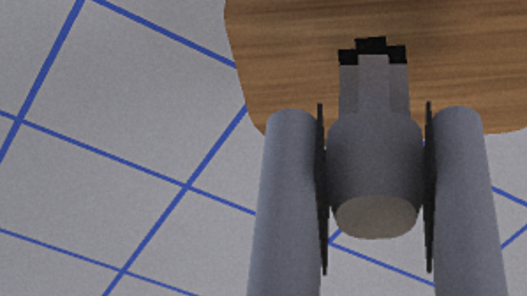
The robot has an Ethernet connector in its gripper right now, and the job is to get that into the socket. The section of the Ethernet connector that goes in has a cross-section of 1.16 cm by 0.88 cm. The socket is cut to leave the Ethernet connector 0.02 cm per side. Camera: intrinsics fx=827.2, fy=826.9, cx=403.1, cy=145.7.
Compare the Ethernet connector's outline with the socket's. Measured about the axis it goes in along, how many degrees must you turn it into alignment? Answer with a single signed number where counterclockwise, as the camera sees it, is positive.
+4 degrees
